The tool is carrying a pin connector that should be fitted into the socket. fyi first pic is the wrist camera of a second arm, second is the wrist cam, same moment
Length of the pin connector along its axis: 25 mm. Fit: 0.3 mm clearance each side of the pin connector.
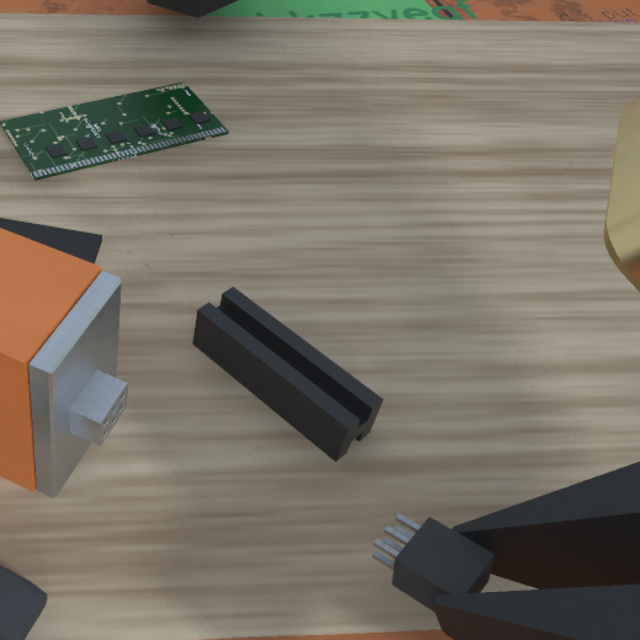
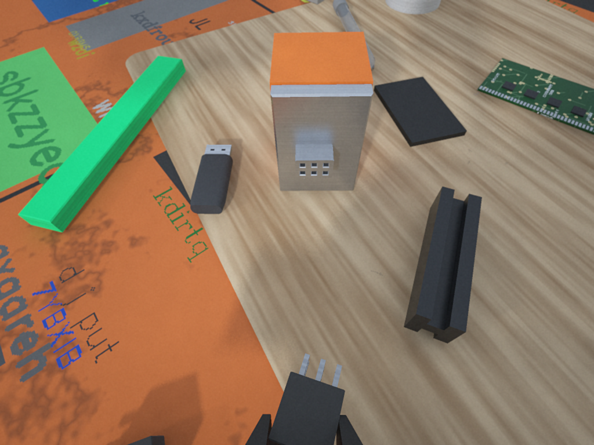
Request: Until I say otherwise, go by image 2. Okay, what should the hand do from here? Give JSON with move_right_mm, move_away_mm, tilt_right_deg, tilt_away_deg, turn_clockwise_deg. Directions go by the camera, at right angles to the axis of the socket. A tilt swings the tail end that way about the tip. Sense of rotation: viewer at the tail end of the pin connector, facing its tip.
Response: {"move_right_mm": -1.1, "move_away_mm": -2.9, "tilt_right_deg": 17, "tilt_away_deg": 13, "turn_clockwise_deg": 0}
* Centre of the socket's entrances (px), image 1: (114,414)
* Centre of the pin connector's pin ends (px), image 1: (385,534)
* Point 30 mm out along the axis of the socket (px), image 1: (212,457)
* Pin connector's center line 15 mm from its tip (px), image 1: (438,567)
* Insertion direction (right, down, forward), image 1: [-0.89, -0.35, 0.28]
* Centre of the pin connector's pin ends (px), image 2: (322,363)
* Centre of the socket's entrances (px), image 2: (314,169)
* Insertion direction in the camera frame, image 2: [0.01, -0.84, 0.54]
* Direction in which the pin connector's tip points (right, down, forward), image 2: [0.31, -0.68, 0.67]
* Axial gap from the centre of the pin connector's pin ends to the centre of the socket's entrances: 78.7 mm
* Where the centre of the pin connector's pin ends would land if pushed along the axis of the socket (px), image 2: (316,173)
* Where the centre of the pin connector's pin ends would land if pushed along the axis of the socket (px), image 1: (116,417)
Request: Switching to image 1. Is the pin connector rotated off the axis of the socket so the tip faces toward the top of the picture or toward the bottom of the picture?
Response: Up
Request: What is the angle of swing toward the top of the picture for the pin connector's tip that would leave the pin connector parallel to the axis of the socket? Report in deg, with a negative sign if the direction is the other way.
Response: -8
